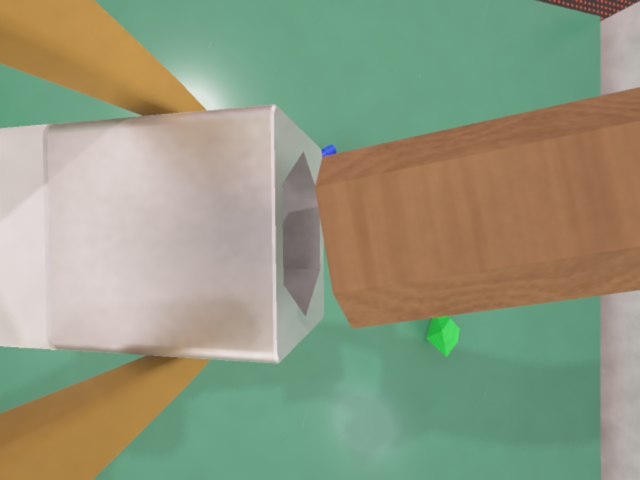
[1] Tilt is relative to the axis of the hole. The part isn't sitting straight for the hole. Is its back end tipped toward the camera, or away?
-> Away
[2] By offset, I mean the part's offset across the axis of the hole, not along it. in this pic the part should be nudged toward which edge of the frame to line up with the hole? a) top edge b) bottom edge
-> a
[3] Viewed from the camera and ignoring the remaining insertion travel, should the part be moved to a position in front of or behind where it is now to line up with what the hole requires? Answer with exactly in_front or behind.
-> behind
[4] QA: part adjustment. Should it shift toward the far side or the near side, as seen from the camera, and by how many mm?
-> Far side, 6 mm
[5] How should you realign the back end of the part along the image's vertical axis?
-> Tilt it down
